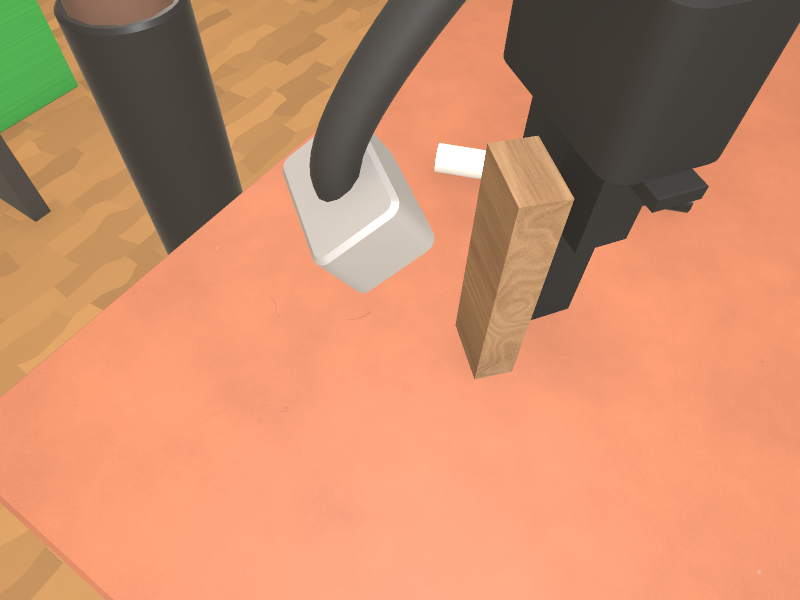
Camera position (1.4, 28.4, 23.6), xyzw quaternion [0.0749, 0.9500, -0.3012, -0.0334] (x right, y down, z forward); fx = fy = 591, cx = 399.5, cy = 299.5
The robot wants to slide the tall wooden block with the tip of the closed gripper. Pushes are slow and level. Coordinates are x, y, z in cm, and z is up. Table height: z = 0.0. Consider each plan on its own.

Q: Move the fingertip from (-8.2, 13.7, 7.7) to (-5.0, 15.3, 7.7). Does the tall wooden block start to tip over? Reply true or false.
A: true

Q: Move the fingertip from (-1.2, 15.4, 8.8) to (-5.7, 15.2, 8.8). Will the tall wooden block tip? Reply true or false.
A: true
